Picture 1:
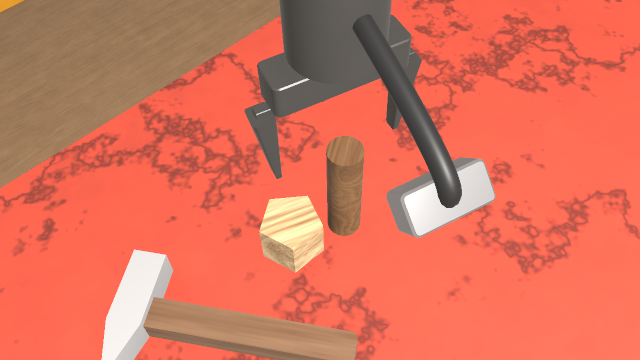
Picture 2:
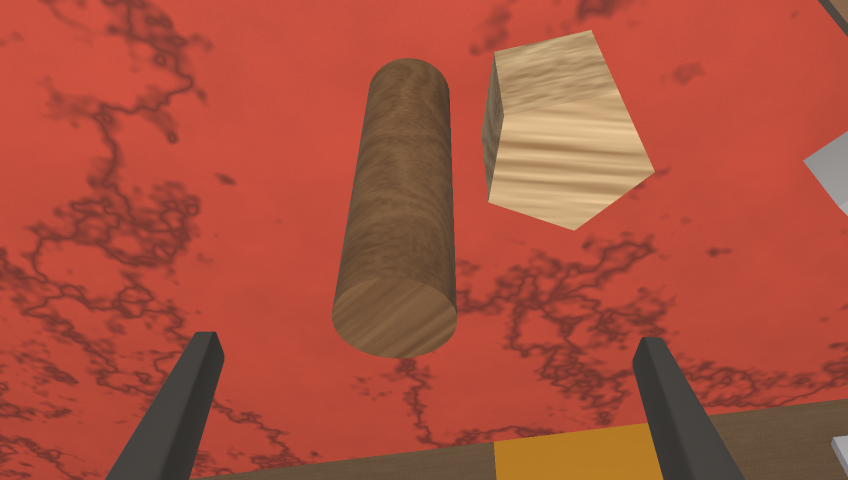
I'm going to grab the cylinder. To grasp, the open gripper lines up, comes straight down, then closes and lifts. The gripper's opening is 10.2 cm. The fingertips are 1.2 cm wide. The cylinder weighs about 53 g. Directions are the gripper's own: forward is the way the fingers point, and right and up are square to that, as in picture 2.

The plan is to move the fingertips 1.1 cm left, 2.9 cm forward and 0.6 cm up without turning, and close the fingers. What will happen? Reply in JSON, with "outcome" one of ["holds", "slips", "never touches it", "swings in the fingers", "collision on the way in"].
{"outcome": "holds"}

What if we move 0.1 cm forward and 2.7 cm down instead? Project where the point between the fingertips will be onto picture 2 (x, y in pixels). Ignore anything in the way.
(427, 403)

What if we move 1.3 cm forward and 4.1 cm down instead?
(427, 393)

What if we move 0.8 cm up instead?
(428, 327)

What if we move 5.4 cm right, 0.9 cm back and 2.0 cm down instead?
(637, 424)
